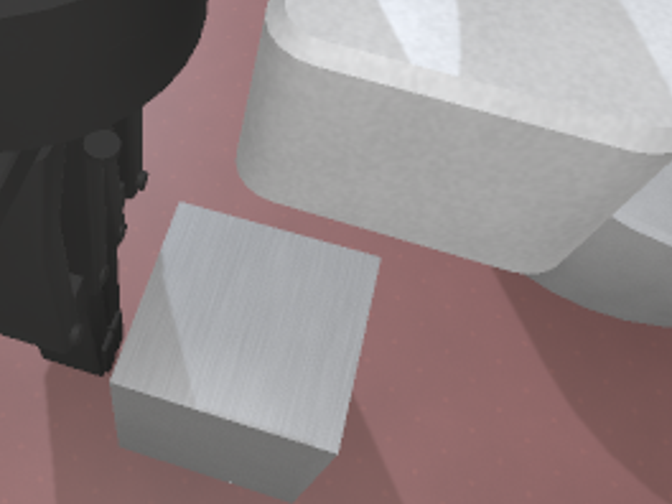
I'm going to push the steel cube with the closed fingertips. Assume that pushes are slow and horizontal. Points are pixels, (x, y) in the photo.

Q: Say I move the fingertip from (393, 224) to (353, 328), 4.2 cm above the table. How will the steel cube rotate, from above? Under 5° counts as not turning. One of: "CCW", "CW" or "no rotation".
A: CW
